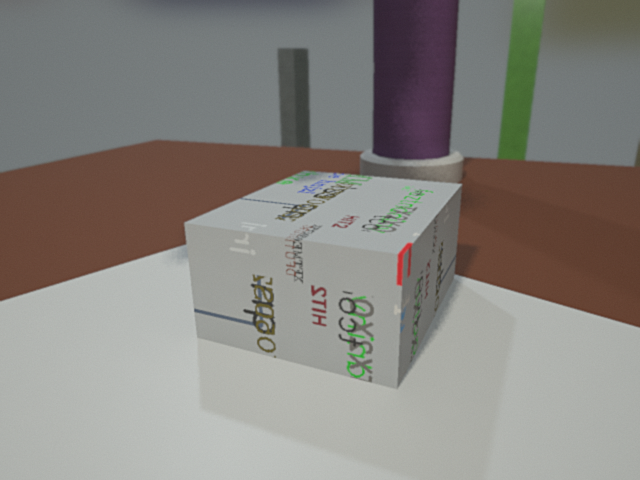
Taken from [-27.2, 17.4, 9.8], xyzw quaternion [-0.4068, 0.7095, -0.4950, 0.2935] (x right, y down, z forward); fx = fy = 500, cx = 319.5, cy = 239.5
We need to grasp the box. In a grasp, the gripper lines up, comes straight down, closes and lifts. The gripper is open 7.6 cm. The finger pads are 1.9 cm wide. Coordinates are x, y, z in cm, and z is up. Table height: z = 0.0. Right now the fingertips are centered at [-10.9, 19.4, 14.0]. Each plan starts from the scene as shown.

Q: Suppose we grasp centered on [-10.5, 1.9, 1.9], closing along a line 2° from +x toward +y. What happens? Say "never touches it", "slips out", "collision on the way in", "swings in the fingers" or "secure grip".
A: slips out

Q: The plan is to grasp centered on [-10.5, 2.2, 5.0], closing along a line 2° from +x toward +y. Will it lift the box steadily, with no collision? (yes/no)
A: no
